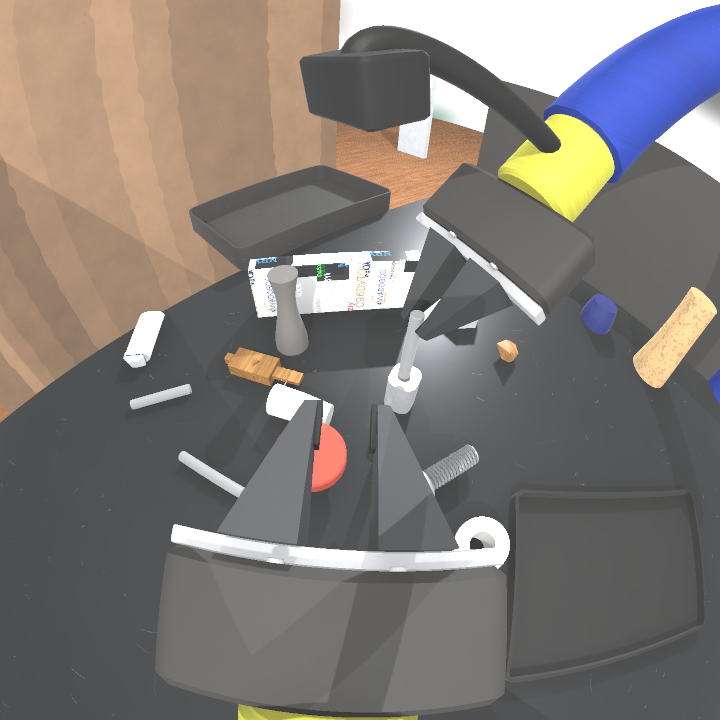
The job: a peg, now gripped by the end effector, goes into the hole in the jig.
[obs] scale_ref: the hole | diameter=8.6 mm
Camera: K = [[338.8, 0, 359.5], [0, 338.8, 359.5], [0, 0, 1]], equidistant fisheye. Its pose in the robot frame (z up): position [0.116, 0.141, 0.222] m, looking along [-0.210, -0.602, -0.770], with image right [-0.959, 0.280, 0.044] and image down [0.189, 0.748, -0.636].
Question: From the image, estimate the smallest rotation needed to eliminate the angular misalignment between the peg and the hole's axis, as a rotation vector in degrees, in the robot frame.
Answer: [0, 0, 0]

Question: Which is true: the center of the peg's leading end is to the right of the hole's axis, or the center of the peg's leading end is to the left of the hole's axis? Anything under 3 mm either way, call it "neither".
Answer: neither

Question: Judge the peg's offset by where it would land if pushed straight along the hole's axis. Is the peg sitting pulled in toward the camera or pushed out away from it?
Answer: Pulled in toward the camera, 3.1 mm.

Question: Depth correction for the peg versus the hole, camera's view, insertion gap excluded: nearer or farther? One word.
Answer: farther

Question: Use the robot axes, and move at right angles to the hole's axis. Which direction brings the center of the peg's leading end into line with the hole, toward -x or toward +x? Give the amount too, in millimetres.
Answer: -x, 2.1 mm

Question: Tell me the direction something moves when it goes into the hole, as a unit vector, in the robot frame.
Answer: [0.00, 0.00, -1.00]

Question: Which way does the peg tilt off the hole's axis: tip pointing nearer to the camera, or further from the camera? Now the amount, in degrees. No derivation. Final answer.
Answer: 0°

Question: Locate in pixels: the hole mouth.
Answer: [404, 376]

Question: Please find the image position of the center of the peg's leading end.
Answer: [403, 374]

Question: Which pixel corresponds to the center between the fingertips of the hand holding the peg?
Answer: [412, 328]

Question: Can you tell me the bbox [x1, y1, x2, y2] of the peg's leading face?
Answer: [398, 370, 408, 379]

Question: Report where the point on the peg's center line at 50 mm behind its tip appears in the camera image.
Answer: [415, 323]

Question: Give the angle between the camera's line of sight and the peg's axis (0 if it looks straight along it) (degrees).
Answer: 38°

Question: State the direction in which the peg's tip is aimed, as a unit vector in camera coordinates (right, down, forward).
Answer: [-0.04, 0.64, 0.77]

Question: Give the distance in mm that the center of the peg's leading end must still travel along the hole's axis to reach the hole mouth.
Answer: 5.9 mm

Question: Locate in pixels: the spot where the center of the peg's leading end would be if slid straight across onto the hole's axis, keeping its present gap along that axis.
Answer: [405, 371]

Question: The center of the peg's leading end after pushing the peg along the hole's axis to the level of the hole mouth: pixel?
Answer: [402, 379]
